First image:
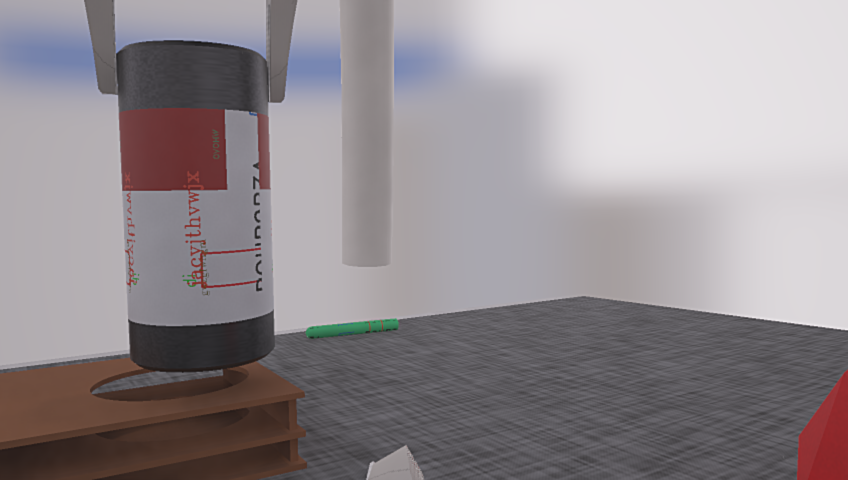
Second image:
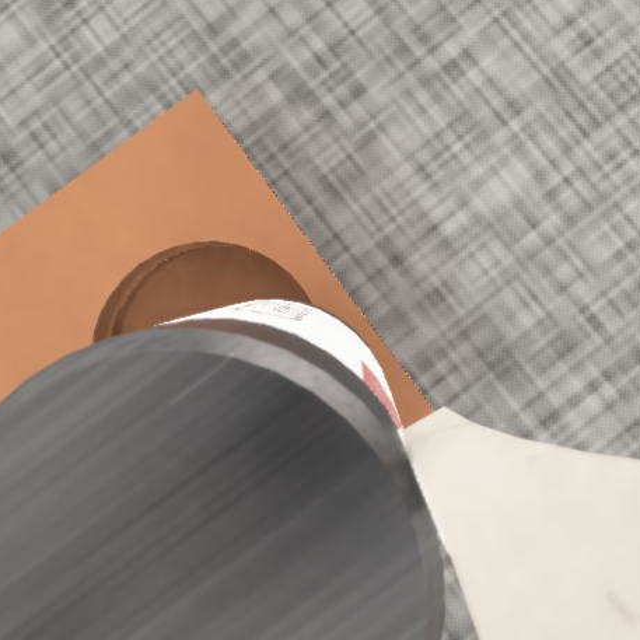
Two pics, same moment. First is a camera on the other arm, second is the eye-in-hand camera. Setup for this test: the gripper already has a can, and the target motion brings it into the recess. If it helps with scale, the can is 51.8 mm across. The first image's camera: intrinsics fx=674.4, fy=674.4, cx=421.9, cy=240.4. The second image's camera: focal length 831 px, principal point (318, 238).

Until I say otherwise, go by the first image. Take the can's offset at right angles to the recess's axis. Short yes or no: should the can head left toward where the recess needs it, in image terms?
Yes
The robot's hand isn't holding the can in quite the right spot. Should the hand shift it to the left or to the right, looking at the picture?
It should shift it to the left.
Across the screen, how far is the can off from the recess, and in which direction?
12.1 mm to the right
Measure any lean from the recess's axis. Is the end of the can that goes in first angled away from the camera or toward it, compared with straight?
away
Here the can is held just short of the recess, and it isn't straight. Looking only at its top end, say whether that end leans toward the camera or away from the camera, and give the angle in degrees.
Toward the camera, 2°
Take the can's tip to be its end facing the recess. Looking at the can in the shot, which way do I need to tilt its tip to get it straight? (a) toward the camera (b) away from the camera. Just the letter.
a
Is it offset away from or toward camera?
Toward
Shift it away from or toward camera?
Away
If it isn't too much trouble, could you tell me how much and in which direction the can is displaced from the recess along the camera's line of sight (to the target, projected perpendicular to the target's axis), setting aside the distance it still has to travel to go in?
17.6 mm toward the camera
